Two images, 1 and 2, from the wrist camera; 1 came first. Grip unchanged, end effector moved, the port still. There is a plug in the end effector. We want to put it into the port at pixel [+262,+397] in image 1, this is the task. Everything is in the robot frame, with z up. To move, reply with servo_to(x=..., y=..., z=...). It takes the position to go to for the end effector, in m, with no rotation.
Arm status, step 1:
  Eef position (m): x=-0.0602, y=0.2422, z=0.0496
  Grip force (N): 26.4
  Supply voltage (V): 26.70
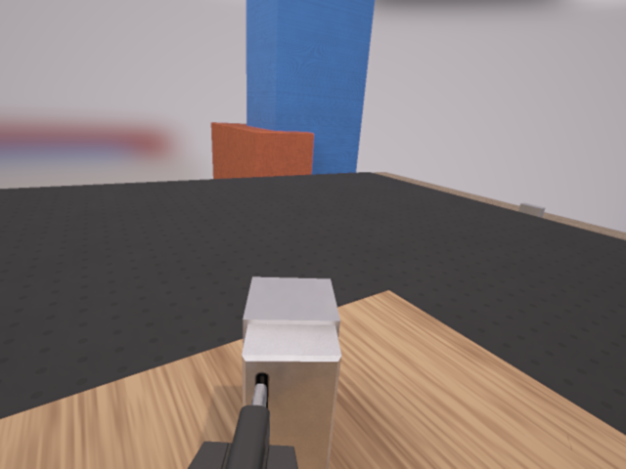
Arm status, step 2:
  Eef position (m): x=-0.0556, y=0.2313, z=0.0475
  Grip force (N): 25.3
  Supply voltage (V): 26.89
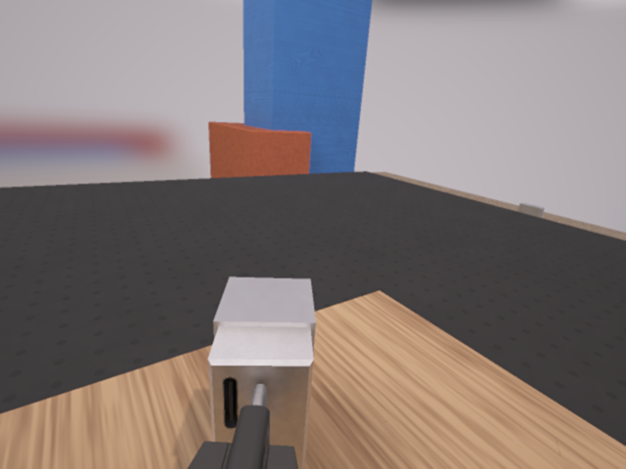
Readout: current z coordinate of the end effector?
0.0475 m
